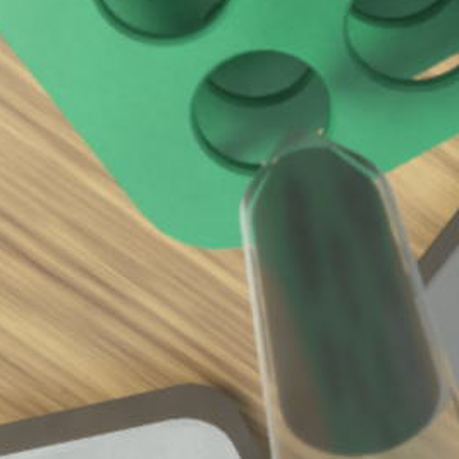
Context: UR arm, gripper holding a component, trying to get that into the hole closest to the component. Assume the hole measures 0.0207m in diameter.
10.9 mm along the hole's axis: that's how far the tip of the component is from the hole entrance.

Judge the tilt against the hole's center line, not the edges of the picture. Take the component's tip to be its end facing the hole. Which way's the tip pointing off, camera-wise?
Toward the camera.
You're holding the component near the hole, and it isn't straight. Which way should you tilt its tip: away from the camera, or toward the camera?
away
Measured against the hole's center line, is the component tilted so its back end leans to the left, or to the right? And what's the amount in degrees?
2° right
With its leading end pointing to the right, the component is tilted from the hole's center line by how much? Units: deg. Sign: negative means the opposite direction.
-2
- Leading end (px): (300, 141)
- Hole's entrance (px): (263, 114)
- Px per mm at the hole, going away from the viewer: 5.9
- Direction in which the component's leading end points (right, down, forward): [0.00, -0.47, 0.88]
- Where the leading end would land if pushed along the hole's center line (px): (295, 106)
